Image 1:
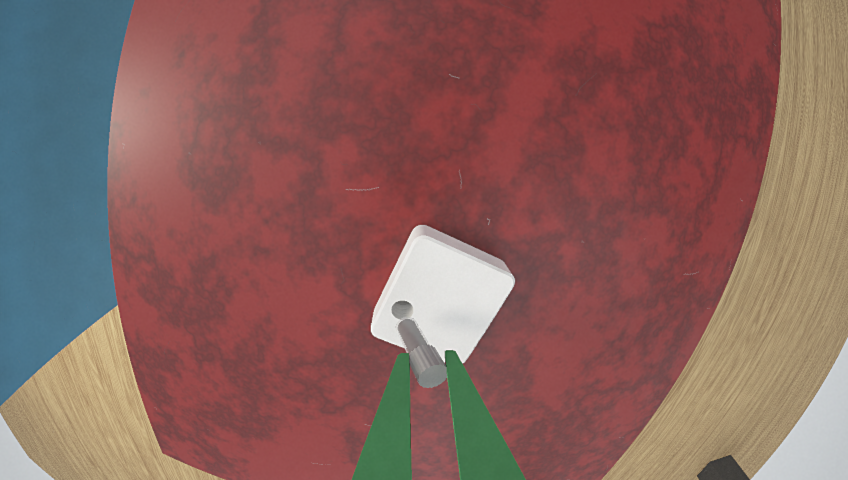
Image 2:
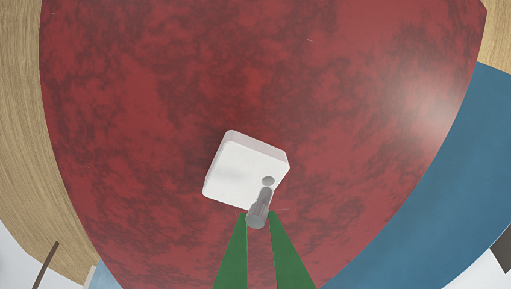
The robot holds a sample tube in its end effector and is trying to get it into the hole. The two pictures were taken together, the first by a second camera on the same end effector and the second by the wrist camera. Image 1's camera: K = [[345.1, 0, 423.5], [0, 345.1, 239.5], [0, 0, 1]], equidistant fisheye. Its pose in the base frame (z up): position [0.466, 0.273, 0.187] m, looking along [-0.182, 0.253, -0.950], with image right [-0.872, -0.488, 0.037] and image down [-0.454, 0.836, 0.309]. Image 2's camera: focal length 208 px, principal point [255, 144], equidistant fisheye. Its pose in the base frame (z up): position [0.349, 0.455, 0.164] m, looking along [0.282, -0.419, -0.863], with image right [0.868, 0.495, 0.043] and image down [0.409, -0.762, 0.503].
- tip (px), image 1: [405, 325]
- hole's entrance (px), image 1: [402, 310]
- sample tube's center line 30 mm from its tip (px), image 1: [426, 363]
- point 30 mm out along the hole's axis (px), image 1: [401, 341]
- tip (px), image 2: [267, 190]
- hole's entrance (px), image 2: [268, 181]
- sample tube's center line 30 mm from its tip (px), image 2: [258, 213]
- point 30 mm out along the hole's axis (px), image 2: [271, 205]
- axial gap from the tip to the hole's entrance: 13.3 mm
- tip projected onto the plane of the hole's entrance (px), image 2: [266, 180]
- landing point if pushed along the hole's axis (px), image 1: [405, 312]
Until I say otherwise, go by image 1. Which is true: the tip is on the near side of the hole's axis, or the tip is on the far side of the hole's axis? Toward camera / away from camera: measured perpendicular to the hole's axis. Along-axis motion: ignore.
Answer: far side
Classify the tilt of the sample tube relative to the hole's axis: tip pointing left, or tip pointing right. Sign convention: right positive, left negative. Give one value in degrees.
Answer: -19
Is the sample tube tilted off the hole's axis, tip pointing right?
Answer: no
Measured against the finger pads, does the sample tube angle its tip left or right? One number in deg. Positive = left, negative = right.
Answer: 18
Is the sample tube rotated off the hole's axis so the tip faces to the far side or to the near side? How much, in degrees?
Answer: near side, 5 deg
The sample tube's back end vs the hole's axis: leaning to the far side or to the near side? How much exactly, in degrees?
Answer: far side, 5 deg
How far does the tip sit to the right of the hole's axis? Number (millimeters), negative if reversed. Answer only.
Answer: 1.9
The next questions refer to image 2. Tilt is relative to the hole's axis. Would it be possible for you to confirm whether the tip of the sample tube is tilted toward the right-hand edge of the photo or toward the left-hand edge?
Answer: It is tilted toward the right-hand edge.
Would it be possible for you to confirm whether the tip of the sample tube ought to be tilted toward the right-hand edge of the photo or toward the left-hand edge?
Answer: It ought to be tilted toward the left-hand edge.
